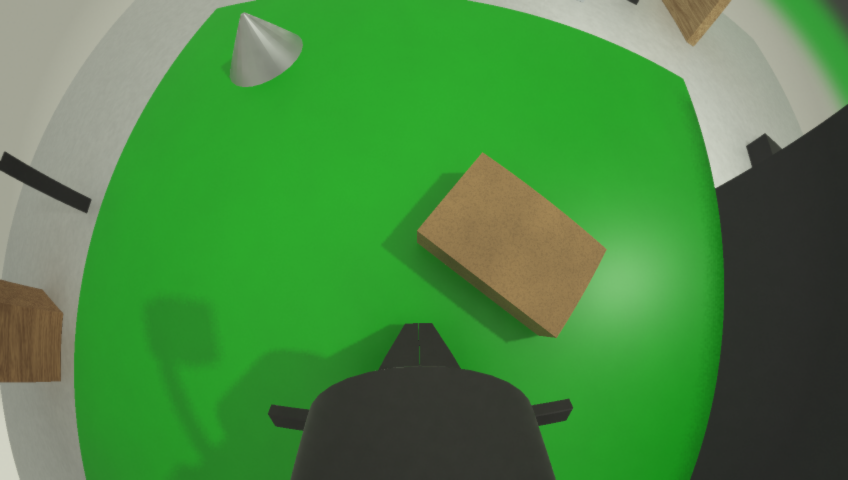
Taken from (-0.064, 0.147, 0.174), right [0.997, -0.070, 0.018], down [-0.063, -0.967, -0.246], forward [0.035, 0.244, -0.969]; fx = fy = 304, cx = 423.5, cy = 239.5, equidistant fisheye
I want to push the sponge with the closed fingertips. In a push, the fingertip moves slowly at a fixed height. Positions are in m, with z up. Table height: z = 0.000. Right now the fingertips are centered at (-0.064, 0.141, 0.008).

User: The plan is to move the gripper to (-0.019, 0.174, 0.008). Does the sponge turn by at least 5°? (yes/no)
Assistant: no
